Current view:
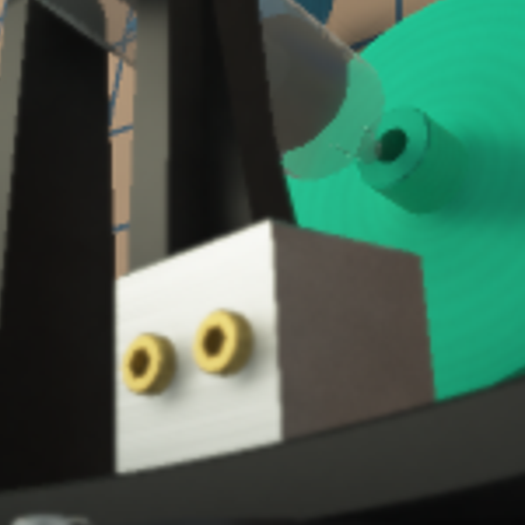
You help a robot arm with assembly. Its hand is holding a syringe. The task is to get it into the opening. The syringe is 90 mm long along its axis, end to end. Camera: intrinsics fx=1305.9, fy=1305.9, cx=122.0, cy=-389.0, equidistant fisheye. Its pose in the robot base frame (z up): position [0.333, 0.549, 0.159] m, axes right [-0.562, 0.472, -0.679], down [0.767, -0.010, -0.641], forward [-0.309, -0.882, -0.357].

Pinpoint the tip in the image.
(370, 151)

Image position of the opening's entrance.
(390, 145)

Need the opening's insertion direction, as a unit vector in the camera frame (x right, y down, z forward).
[0.68, 0.64, 0.36]

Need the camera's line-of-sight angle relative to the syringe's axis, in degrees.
39

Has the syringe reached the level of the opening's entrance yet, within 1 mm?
Yes

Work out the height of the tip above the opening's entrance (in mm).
0

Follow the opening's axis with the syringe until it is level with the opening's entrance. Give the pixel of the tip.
(371, 152)

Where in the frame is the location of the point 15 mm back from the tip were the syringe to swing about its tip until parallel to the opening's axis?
(297, 99)

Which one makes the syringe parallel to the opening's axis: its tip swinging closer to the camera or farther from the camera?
Closer

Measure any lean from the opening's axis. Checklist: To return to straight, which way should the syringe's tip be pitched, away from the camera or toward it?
The tip should be pitched 6° toward the camera.

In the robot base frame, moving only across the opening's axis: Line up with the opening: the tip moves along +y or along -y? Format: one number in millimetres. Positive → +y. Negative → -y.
2

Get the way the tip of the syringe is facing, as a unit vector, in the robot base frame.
[0.01, -0.11, -0.99]

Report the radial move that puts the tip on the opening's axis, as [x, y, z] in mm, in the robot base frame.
[-1.9, 2.2, 0.0]

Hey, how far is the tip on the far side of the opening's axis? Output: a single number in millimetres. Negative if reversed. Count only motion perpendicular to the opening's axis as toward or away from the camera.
2

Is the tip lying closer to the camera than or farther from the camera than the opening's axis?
Farther

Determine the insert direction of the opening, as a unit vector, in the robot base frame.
[0.00, 0.00, -1.00]

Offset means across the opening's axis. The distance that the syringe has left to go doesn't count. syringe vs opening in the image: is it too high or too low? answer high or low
low

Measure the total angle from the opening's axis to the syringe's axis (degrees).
6
